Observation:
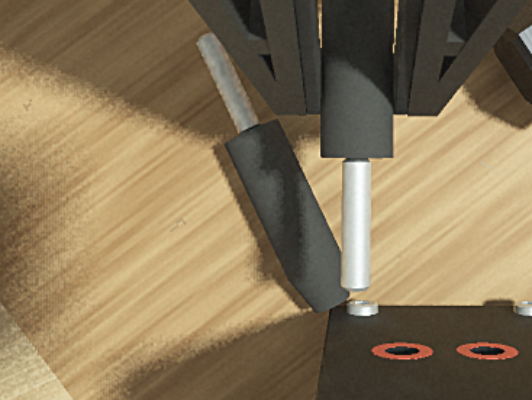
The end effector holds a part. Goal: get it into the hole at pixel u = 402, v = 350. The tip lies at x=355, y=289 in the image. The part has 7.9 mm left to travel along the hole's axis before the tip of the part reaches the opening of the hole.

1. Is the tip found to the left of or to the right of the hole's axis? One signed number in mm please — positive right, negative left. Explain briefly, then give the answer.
Tip at x=355, y=289, hole at x=402, y=350
Gap along the axis ≈ 7.9 mm
Pushed straight in, it lands at x=355, y=348
Its miss has a component of 47.1 px left
Scale that way ≈ 7.4 px/mm
Offset = 47.1 / 7.4 = 6.4 mm
Answer: -6.4
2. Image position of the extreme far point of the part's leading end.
x=355, y=287
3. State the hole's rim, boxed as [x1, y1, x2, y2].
[384, 346, 419, 355]
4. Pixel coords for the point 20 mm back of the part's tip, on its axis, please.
x=356, y=142
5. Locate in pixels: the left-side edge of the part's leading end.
x=345, y=289
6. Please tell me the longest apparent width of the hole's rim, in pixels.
35
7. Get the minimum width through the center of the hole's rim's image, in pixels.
9
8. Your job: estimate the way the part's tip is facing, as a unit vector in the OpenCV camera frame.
[-0.01, 1.00, -0.04]
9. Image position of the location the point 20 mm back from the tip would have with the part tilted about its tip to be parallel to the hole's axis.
x=356, y=142
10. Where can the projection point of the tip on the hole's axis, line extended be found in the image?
x=402, y=291
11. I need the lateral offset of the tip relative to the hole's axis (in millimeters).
6.5
